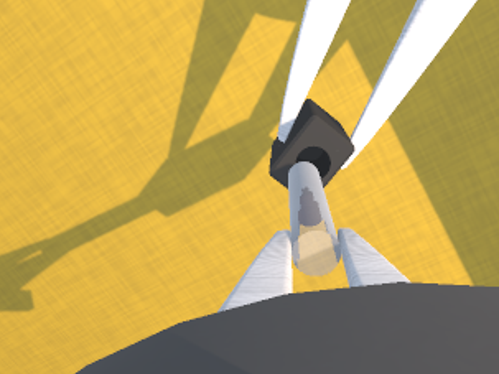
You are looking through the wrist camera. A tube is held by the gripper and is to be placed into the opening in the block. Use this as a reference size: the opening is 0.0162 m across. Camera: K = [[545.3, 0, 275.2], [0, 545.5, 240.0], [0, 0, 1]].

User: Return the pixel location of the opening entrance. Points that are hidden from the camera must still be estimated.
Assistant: (313, 163)
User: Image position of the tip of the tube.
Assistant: (303, 176)
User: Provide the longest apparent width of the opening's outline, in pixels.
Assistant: 36 px
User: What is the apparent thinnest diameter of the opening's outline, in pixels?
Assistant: 34 px
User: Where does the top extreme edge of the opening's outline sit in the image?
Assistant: (313, 146)
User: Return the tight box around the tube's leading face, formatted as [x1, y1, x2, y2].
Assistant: [289, 162, 317, 190]
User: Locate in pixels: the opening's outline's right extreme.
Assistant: (330, 163)
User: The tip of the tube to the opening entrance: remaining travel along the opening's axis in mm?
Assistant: Unclear from nearly end-on: roughly 0 to 26 mm. A look from the side would settle it.
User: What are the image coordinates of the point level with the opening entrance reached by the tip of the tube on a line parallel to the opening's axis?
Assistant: (303, 172)
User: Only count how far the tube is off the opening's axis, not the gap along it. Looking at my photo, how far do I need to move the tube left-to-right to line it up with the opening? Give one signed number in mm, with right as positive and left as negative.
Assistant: +4.5 mm
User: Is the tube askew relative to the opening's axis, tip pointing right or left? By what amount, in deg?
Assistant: 0°
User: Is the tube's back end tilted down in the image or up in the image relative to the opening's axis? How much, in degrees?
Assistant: Up, 1°
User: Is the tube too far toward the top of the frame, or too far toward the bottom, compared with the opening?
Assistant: Too far toward the bottom
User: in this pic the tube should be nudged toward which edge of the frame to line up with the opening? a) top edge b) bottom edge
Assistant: a
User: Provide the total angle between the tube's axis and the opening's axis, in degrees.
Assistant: 1°
